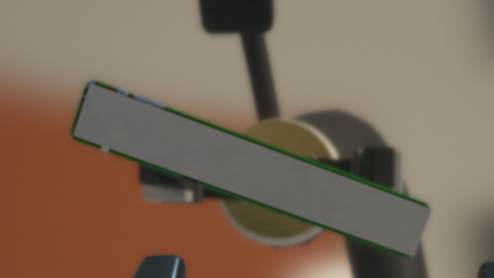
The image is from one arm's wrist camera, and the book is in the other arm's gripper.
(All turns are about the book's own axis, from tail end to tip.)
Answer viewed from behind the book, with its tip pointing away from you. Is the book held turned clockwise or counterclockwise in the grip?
counterclockwise

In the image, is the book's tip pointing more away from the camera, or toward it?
toward

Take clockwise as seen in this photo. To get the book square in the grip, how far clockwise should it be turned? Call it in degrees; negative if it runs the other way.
-19
